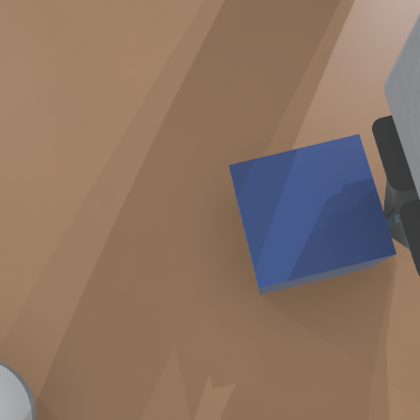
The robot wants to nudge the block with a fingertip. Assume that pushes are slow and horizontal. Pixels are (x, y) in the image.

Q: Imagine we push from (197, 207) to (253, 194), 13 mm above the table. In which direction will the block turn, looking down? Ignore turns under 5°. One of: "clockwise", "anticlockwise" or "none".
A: clockwise
